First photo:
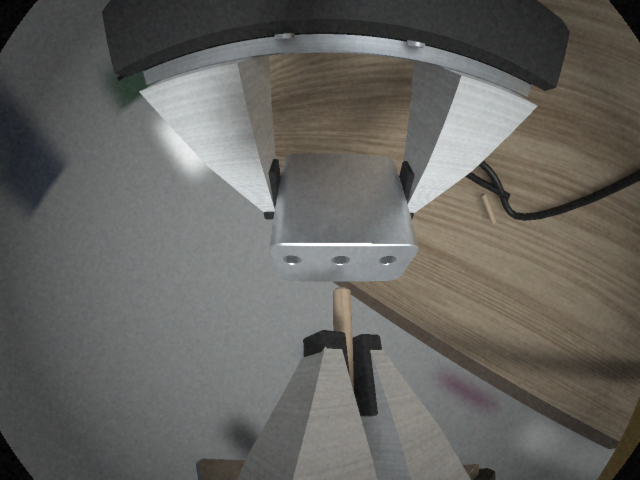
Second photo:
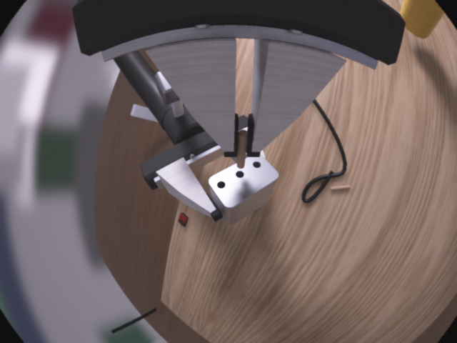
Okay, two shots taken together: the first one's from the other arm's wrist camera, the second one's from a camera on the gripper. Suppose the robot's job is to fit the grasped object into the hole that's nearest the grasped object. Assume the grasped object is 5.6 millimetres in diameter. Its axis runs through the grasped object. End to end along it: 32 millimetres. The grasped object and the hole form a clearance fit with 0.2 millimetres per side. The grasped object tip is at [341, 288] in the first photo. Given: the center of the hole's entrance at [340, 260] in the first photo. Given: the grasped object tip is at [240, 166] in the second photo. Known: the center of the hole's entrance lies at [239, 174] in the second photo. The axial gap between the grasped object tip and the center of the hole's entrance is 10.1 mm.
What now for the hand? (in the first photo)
It's lined up and straight, so slide it straight in.
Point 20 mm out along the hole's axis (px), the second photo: [241, 157]
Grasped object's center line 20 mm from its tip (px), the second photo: [242, 146]
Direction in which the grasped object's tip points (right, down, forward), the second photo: [0.00, 0.55, 0.83]
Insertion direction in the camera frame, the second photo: [0.00, 0.55, 0.83]
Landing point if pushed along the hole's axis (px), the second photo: [239, 174]
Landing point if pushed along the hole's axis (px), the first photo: [340, 260]

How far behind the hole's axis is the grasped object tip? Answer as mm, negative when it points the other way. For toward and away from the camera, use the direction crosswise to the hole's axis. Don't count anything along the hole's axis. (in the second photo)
0

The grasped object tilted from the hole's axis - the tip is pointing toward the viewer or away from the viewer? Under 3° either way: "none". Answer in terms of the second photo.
none
